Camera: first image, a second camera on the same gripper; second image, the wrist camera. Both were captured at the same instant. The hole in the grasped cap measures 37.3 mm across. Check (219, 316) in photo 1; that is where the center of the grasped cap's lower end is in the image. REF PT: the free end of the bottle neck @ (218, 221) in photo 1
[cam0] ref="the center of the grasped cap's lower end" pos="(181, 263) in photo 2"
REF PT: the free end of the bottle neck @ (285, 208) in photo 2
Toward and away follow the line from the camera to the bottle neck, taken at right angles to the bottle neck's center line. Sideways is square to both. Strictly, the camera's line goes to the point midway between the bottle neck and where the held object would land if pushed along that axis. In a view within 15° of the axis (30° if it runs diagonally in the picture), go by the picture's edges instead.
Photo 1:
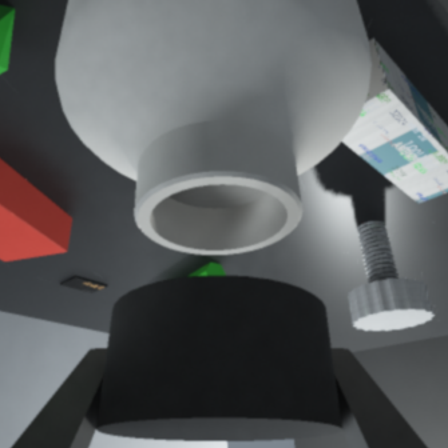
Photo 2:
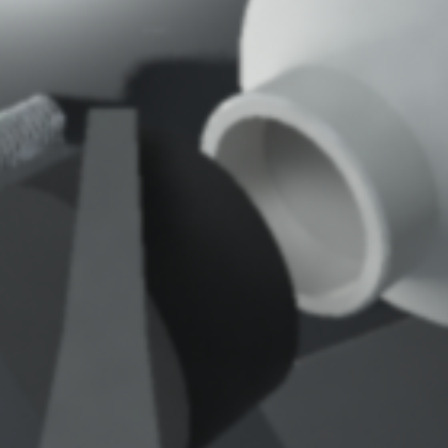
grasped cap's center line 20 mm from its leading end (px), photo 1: (219, 426)
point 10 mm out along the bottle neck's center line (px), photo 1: (220, 263)
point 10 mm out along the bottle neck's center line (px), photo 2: (240, 237)
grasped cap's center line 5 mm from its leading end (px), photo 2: (156, 279)
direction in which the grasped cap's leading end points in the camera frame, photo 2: [0.72, -0.31, 0.62]
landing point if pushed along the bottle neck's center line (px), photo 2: (278, 201)
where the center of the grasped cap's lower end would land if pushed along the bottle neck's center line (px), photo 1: (216, 224)
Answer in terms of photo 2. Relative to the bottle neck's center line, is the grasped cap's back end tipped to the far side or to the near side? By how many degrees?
near side, 3 degrees
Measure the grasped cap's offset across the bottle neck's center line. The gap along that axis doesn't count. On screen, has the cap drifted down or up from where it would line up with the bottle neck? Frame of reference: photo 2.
Up
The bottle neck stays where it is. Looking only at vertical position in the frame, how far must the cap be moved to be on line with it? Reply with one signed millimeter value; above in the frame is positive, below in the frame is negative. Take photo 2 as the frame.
-1.4 mm
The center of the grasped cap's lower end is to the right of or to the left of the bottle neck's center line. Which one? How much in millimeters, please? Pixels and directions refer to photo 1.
left, 0.6 mm
